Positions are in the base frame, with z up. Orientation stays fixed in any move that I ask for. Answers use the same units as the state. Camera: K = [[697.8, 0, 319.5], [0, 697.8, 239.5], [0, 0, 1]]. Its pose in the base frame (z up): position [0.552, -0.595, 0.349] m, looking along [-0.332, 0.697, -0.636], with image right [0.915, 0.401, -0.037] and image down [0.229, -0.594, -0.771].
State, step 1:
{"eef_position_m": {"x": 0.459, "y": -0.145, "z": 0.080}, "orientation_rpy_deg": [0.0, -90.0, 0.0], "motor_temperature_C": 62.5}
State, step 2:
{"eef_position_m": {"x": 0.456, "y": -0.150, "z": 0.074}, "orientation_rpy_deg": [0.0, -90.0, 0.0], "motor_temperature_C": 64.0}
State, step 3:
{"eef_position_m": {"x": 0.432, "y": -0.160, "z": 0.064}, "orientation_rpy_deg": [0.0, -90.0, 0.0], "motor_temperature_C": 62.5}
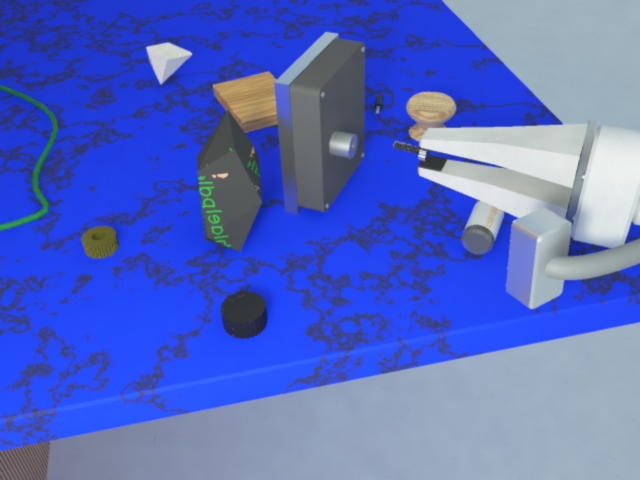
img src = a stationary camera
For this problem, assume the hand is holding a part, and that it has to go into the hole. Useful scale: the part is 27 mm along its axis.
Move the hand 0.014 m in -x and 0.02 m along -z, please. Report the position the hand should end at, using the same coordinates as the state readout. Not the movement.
{"x": 0.418, "y": -0.160, "z": 0.044}
